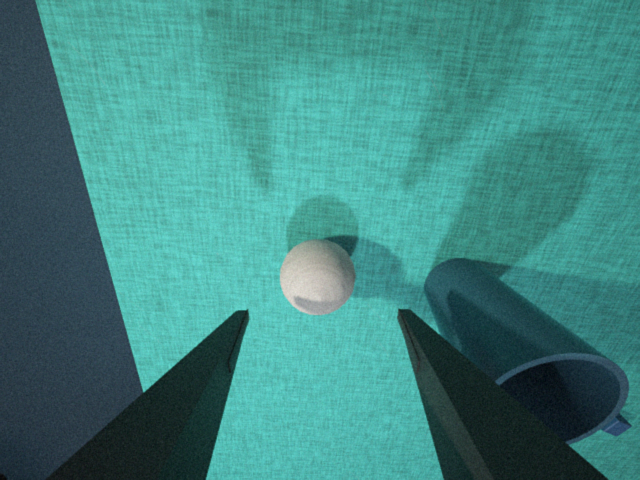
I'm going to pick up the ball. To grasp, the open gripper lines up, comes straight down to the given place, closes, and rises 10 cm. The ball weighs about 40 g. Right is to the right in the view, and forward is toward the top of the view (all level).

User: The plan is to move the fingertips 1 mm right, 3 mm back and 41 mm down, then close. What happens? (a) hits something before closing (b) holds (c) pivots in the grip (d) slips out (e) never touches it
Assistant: b

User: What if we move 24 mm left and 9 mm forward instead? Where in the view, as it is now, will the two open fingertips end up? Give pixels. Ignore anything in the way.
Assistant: (199, 299) and (351, 299)

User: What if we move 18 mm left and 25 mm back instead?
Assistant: (221, 349) and (360, 348)
